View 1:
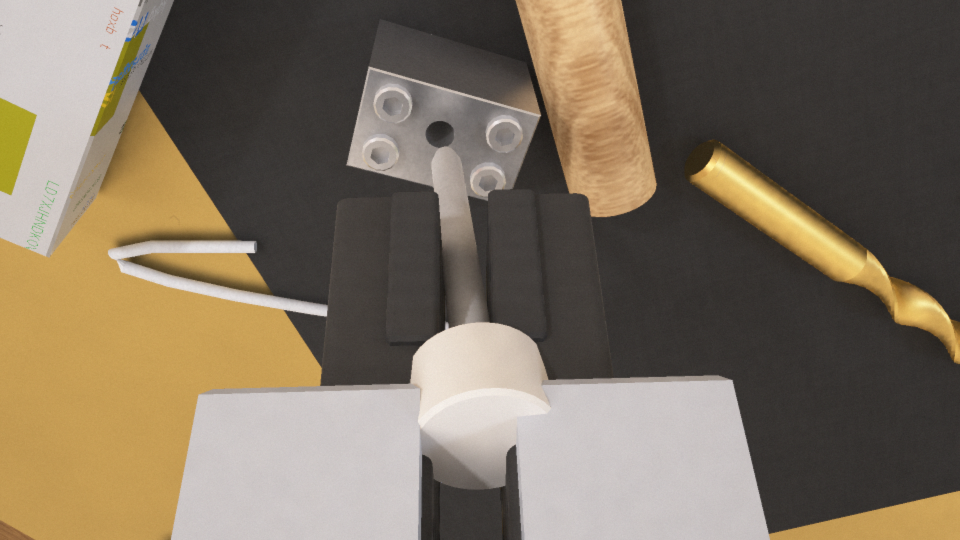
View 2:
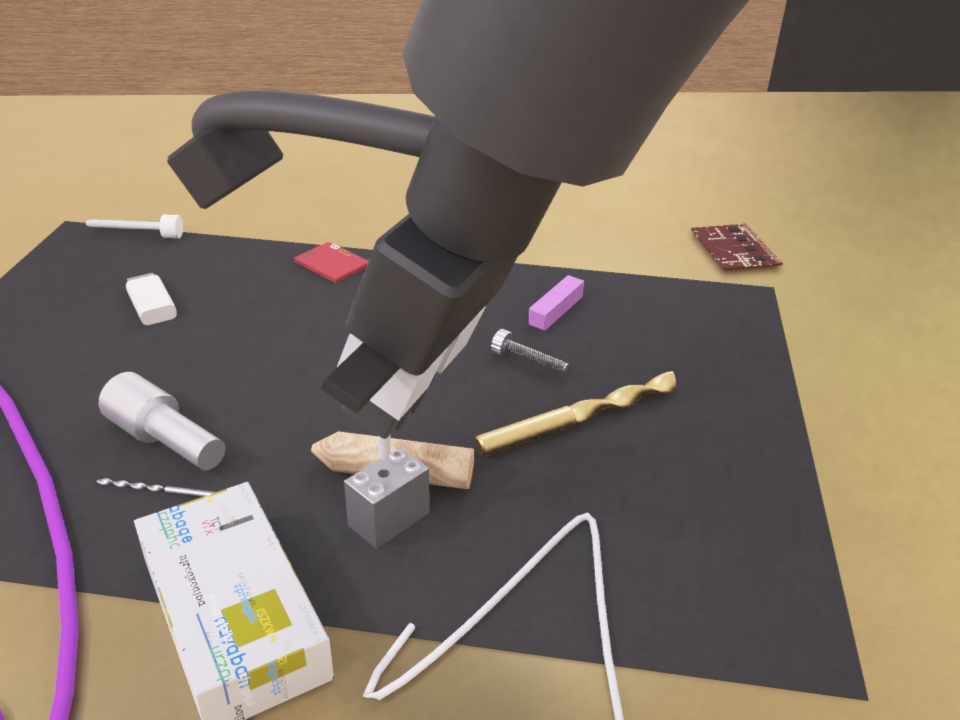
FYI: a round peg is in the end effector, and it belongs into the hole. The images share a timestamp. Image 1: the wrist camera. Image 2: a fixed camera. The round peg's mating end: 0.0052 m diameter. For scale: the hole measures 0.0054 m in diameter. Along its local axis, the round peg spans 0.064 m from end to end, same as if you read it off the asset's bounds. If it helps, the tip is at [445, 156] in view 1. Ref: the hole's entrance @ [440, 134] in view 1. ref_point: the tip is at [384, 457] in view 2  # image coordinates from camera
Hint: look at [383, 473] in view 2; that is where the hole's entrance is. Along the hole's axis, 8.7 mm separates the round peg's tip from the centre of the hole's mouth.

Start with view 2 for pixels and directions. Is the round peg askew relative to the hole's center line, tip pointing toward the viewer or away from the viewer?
Toward
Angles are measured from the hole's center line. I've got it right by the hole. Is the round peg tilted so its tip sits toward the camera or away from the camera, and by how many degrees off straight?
Tip toward the camera, 2°
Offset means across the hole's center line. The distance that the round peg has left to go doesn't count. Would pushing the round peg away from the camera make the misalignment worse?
Yes
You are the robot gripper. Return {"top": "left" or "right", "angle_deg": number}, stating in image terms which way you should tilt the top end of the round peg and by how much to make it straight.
{"top": "left", "angle_deg": 3}
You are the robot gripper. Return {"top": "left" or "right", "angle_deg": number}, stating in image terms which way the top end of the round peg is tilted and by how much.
{"top": "right", "angle_deg": 3}
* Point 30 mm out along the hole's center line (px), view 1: [439, 220]
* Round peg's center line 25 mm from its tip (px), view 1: [456, 236]
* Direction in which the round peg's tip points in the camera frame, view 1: [-0.11, -0.60, 0.79]
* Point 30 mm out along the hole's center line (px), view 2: [381, 420]
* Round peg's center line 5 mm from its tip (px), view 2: [384, 448]
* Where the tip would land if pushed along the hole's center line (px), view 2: [384, 472]
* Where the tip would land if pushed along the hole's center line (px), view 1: [445, 134]
